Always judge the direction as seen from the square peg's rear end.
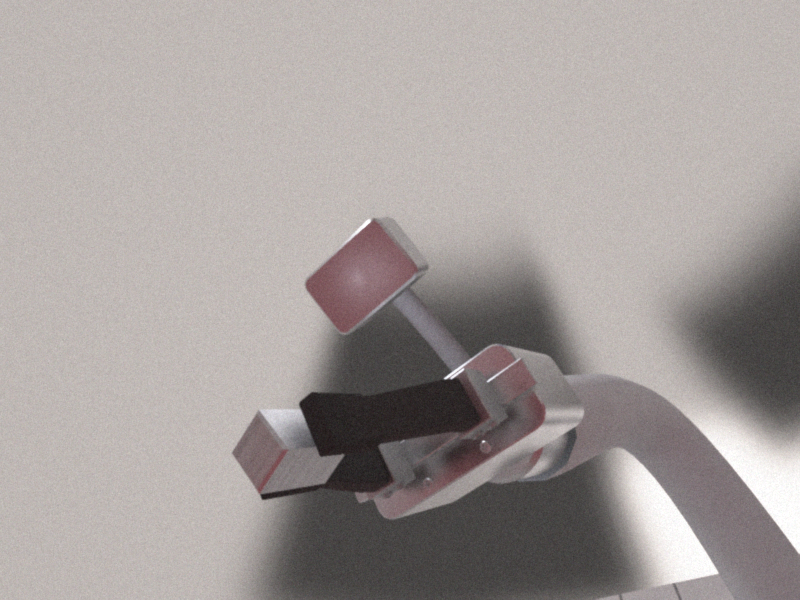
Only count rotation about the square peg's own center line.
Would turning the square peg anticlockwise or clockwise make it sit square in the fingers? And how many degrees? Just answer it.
anticlockwise, 19 degrees
